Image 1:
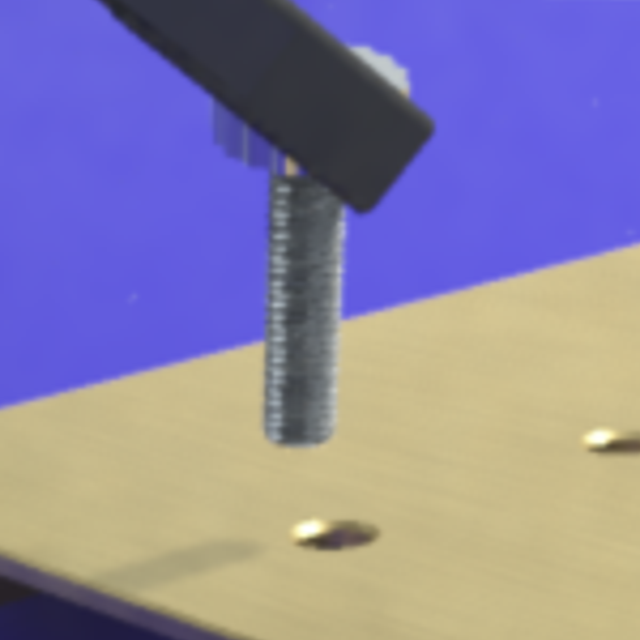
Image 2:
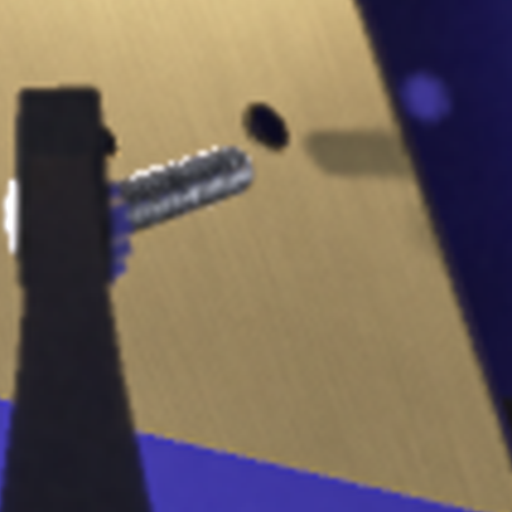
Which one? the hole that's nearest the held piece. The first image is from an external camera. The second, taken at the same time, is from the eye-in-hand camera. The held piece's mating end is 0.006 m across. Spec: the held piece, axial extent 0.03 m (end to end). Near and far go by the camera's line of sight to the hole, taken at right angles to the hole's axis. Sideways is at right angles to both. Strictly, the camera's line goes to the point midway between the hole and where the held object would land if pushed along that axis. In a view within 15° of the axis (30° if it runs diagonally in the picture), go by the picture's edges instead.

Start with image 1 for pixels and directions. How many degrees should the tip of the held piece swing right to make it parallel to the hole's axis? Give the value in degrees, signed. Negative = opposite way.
4
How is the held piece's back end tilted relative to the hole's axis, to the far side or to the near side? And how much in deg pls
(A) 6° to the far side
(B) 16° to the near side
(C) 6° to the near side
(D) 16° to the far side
B
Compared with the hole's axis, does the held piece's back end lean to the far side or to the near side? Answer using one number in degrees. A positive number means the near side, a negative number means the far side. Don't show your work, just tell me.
16
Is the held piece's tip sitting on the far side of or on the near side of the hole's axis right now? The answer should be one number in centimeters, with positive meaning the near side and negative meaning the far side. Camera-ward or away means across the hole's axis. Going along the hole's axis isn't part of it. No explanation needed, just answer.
0.07
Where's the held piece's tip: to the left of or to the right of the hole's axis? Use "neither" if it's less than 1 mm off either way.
left
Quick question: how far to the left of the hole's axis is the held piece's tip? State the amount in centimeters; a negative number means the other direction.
0.25
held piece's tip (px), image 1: (298, 432)
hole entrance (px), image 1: (334, 535)
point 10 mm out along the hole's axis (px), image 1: (329, 415)
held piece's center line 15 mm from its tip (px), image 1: (304, 263)
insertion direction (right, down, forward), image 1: [0.06, 0.93, 0.36]
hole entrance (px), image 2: (265, 129)
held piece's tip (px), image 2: (235, 169)
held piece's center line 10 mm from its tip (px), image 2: (180, 188)
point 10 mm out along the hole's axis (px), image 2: (212, 165)
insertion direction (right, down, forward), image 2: [0.67, -0.44, 0.59]
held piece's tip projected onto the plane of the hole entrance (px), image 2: (281, 136)
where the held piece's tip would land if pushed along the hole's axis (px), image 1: (304, 539)
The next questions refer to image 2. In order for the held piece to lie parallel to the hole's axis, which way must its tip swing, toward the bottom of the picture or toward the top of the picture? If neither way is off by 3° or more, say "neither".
up
